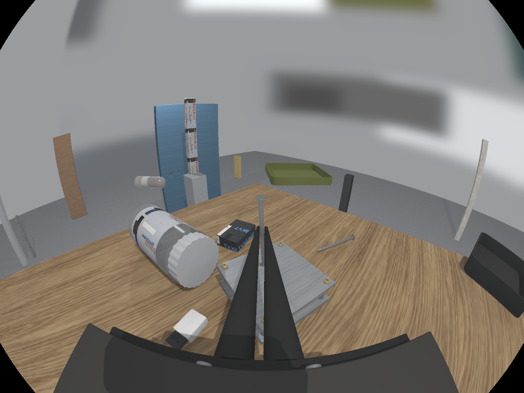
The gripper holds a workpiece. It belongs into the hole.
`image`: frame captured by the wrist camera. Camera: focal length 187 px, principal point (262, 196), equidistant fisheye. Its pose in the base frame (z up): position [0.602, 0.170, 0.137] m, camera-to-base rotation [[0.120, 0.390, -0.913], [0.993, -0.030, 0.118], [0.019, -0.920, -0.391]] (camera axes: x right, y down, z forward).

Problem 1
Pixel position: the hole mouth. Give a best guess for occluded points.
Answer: (261, 264)

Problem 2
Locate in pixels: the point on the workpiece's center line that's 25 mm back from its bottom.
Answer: (262, 242)

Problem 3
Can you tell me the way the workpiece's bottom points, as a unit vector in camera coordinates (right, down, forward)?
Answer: [0.04, 0.92, 0.38]

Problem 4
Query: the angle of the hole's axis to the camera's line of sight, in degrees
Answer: 46°

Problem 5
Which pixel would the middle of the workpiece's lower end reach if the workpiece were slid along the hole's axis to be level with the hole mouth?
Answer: (263, 267)

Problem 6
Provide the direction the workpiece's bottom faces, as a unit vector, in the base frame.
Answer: [0.01, 0.06, -1.00]

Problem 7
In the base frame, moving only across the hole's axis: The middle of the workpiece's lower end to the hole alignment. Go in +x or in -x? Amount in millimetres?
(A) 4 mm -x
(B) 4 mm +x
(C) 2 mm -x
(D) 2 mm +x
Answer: A

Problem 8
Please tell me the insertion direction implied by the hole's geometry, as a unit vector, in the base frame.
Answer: [0.00, 0.00, -1.00]

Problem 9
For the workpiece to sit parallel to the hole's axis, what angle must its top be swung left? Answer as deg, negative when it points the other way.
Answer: -3

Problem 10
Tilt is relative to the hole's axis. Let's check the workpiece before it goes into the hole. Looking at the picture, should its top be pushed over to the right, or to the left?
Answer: Right

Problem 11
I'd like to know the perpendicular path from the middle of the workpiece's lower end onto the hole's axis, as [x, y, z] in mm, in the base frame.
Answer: [-4.4, -0.9, 0.0]

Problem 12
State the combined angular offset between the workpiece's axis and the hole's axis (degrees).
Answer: 3°
